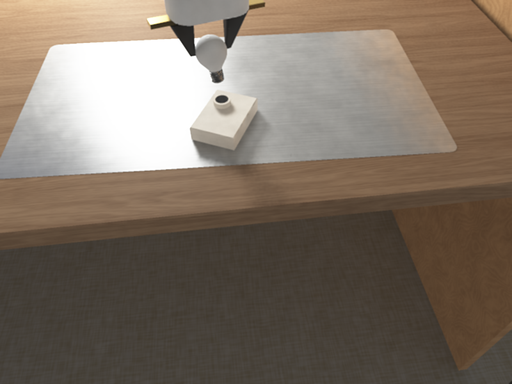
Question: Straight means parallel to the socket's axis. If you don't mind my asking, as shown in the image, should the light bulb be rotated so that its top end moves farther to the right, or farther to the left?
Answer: Its top end should move 7° farther to the right.
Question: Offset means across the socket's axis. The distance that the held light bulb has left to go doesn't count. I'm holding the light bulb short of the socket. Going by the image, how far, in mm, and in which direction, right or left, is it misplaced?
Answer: 2.6 mm, left
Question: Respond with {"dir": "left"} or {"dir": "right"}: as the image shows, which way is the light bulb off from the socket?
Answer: {"dir": "left"}
